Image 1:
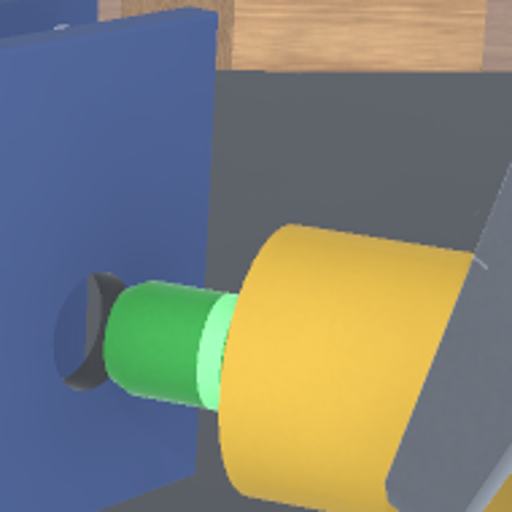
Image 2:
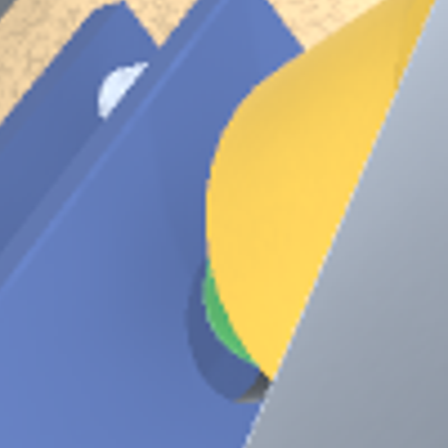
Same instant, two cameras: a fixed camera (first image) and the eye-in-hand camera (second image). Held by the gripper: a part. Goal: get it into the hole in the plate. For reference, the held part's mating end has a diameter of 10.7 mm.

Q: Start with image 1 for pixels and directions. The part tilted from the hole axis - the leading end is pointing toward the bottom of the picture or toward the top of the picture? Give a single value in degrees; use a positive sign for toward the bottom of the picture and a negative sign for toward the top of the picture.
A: 5.1

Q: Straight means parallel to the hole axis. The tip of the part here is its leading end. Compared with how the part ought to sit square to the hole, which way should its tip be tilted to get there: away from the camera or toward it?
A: Away from the camera

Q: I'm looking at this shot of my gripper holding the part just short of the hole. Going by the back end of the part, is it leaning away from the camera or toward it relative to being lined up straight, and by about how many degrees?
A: Away from the camera, 13.7°

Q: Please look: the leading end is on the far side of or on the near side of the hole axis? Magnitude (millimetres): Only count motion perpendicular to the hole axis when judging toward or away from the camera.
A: far side, 1.5 mm

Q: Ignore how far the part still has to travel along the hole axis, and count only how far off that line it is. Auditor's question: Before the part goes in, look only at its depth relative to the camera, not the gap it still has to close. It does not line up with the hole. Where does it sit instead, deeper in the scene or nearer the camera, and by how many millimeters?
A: Deeper in the scene, 1.5 mm
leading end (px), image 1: (124, 334)
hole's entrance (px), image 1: (93, 331)
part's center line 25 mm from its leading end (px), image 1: (379, 379)
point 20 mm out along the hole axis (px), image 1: (268, 379)
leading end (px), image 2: (258, 297)
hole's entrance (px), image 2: (247, 317)
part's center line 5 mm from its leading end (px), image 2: (294, 277)
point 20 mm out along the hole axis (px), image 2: (446, 288)
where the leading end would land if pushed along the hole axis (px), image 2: (236, 301)
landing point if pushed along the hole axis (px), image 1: (104, 328)
